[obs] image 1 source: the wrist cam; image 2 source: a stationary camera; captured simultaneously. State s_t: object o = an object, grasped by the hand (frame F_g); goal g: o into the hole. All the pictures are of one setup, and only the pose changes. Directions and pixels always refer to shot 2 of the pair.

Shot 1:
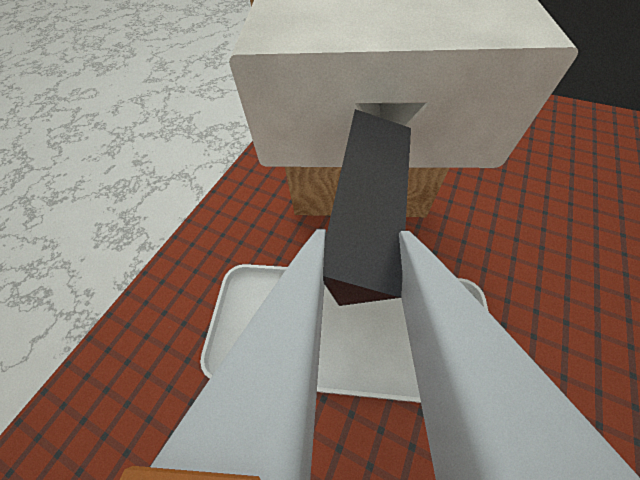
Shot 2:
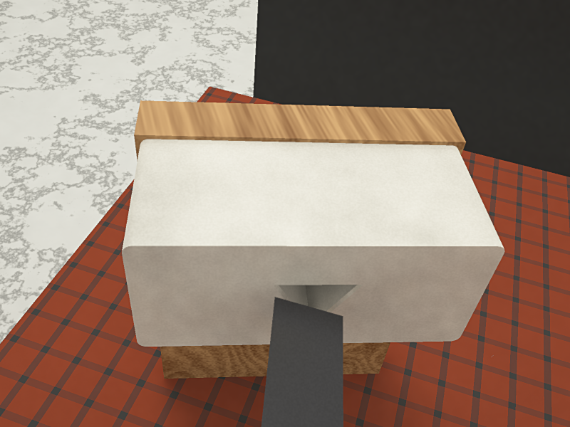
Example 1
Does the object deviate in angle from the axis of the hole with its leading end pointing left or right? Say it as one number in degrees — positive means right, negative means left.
8

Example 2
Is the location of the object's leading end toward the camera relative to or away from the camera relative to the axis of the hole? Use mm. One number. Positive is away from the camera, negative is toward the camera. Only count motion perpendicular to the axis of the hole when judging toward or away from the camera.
-1.3

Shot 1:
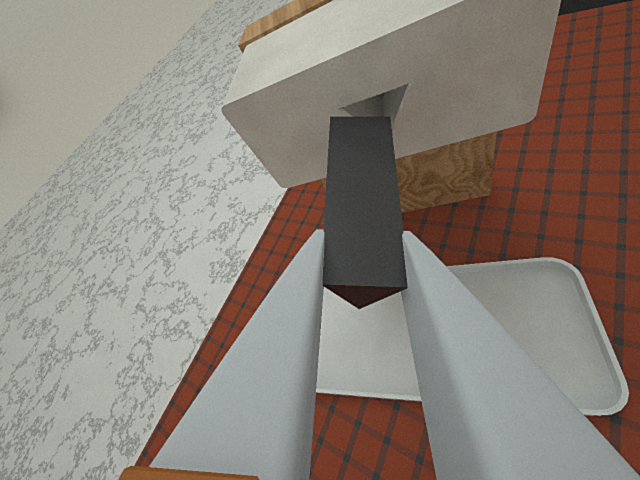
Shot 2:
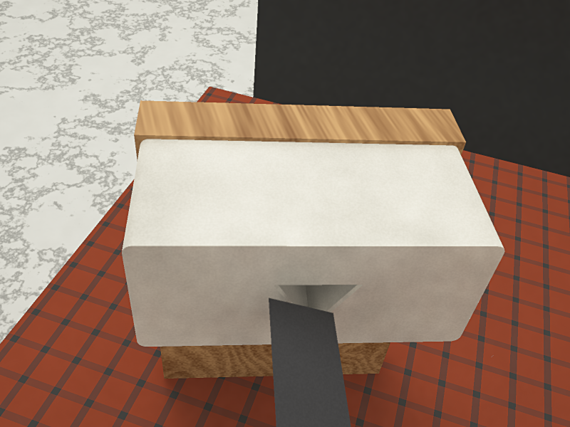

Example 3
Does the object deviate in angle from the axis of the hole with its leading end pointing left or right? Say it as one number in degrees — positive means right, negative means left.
0

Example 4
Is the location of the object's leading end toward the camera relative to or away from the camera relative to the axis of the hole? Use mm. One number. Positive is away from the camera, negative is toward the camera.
-1.5
